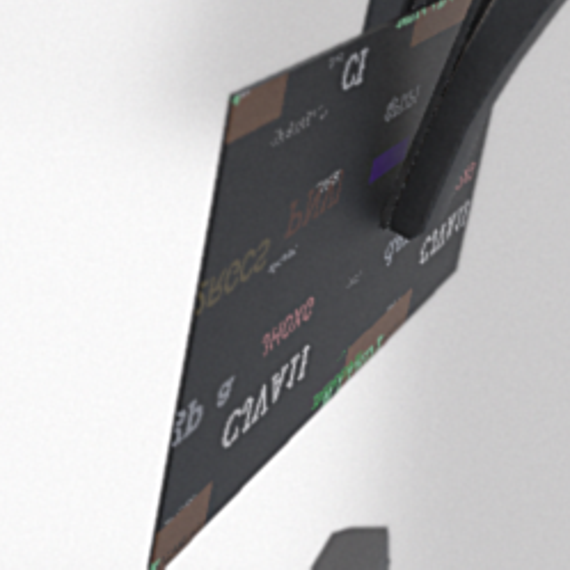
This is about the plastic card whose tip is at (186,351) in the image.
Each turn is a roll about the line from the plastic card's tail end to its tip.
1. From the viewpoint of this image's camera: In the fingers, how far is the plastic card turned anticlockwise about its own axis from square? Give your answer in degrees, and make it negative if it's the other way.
10
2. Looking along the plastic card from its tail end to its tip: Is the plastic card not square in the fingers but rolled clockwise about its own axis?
yes
